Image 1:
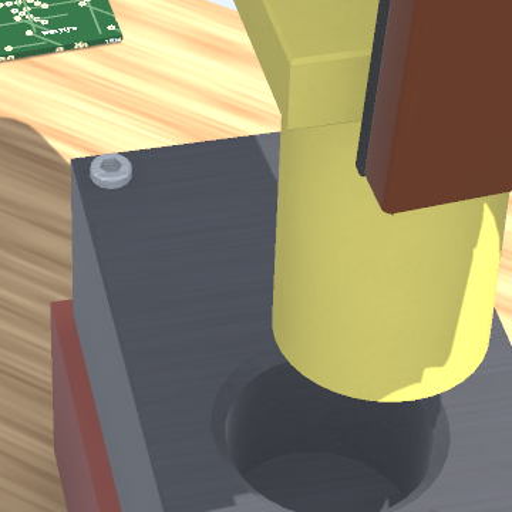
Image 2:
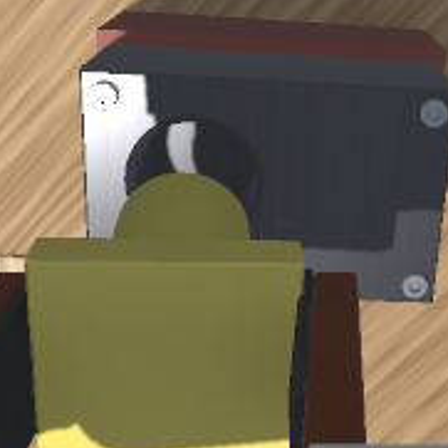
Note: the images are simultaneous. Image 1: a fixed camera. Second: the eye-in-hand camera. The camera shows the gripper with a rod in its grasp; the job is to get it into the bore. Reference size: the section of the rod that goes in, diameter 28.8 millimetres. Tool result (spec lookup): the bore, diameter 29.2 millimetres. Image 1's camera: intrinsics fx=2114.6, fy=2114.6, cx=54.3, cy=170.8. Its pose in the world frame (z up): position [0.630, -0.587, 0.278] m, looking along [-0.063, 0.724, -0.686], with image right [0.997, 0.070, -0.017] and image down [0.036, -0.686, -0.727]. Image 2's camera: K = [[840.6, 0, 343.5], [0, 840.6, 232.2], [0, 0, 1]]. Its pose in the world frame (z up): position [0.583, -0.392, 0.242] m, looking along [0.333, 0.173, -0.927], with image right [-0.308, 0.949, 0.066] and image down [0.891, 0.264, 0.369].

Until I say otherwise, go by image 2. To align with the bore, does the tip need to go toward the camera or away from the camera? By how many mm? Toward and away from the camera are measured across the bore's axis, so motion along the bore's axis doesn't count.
Toward, 5.2 mm
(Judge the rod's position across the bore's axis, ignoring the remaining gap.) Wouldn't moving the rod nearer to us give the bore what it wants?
Yes
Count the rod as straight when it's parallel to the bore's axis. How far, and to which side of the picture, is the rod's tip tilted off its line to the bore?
4° to the left
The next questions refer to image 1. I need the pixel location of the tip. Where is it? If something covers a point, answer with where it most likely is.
x=379, y=335
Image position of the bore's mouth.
x=330, y=425
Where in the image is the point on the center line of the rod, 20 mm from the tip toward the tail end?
x=389, y=222
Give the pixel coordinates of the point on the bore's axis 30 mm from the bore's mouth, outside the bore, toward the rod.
x=347, y=277
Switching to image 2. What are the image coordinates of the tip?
x=183, y=231
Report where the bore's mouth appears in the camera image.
x=194, y=183
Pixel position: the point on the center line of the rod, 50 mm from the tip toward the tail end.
x=172, y=341
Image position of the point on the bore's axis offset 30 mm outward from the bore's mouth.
x=180, y=228
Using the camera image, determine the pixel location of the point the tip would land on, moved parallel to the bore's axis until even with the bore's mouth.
x=192, y=203
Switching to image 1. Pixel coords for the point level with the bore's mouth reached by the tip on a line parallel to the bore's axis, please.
x=367, y=423
